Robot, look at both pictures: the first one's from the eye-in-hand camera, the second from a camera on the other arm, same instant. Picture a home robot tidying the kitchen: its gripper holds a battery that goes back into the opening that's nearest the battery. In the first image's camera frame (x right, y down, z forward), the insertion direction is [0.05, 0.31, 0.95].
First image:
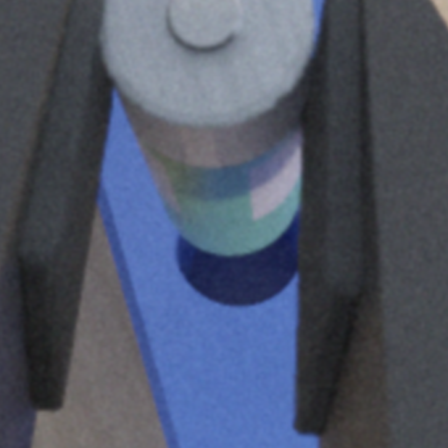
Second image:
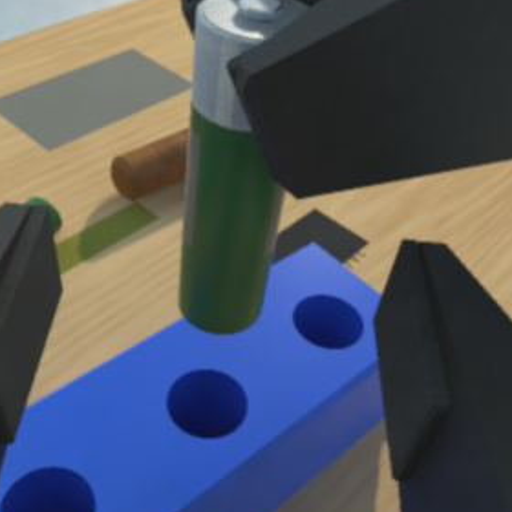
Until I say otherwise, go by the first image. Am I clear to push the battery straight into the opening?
Yes. It's lined up and straight, so push it straight in.
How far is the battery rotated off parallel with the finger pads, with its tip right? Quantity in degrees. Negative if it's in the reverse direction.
4
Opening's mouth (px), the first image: (238, 239)
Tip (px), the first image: (230, 186)
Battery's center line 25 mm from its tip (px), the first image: (220, 121)
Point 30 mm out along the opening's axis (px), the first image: (231, 188)
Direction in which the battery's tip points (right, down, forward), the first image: [0.05, 0.31, 0.95]
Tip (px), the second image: (219, 303)
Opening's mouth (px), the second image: (207, 402)
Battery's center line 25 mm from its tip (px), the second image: (235, 186)
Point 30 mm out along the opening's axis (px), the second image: (220, 304)
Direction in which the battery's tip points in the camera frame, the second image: [-0.09, 0.70, 0.71]
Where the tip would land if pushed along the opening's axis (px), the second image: (206, 402)
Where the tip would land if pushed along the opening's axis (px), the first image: (238, 238)
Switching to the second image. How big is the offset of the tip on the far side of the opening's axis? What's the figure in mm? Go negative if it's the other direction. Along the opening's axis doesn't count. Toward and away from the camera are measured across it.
-0.1
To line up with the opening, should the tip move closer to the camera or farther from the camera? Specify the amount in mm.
0.1 mm farther
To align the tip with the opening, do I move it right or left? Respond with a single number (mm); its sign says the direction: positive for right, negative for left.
0.2
